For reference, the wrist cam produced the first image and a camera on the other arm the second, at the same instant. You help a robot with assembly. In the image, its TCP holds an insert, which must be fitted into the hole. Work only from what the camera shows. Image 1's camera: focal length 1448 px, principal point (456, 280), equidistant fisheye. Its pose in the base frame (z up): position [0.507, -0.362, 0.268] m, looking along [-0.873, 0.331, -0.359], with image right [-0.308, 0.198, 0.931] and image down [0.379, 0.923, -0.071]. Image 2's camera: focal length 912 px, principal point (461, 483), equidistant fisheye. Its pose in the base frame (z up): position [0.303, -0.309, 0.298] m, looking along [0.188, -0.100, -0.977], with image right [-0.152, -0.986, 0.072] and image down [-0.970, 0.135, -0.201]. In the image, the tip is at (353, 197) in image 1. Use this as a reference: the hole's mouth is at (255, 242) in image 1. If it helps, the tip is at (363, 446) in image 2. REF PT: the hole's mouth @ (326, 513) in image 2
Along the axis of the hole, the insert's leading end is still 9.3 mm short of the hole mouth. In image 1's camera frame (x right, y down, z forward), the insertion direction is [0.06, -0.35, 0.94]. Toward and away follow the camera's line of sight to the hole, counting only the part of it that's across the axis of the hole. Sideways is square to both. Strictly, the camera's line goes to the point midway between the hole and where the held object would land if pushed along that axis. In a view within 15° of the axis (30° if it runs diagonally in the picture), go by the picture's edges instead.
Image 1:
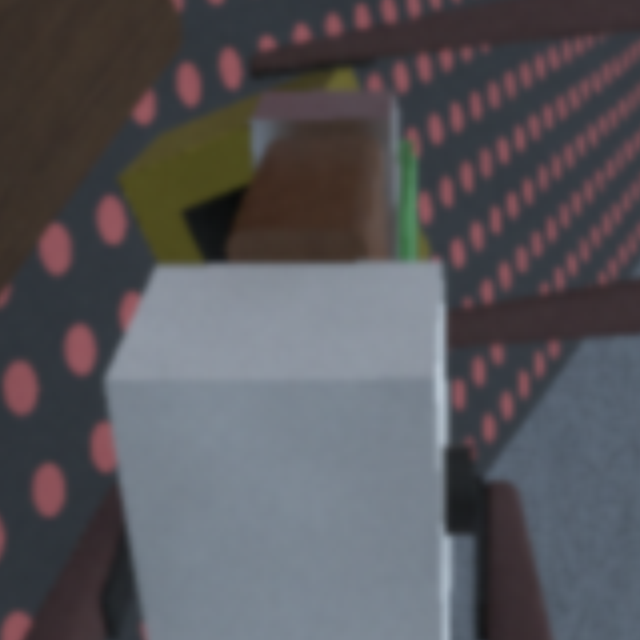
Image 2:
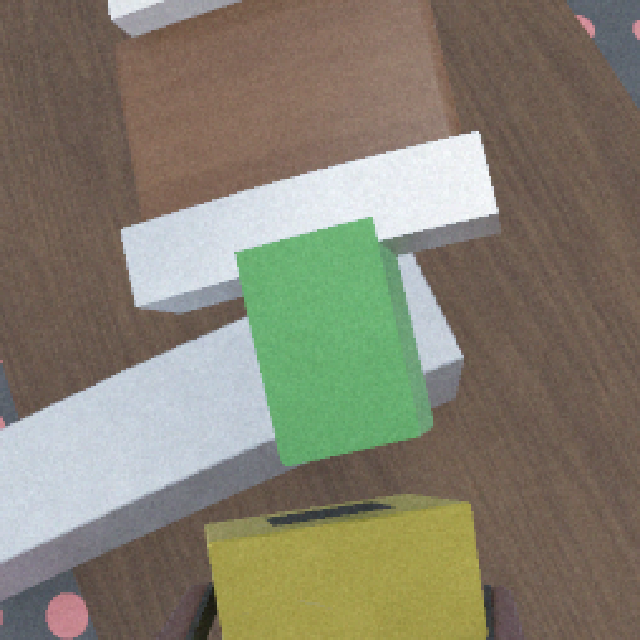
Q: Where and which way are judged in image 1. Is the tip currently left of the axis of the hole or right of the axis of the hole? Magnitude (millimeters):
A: right, 9.6 mm
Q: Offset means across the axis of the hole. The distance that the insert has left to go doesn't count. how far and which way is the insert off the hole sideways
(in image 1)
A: 9.6 mm right
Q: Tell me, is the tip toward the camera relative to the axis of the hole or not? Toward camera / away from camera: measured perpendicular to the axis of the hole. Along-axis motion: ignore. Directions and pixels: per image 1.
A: yes
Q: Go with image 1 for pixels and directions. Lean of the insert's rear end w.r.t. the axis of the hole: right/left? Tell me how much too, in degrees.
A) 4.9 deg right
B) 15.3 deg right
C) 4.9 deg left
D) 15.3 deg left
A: A
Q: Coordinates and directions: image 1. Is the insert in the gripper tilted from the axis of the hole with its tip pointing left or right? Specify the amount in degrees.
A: left, 4.9 deg
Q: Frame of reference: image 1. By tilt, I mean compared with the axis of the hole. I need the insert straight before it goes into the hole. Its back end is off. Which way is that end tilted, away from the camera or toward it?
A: Away from the camera.
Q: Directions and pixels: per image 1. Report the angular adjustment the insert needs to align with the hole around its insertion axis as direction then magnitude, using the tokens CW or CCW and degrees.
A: CCW 21.5
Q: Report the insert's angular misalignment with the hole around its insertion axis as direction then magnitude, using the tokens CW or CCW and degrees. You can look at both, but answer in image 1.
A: CW 21.5
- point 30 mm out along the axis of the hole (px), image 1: (212, 317)
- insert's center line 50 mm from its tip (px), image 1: (319, 370)
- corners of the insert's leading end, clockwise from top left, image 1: (291, 142), (411, 140), (415, 250), (298, 252)
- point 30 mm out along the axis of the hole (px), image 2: (300, 314)
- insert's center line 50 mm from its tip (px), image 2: (284, 83)
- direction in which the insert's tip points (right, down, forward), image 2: [0.22, 0.97, 0.11]
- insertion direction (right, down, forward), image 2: [0.13, 0.99, 0.06]
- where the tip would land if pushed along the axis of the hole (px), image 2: (372, 517)
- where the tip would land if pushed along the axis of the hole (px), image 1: (362, 178)
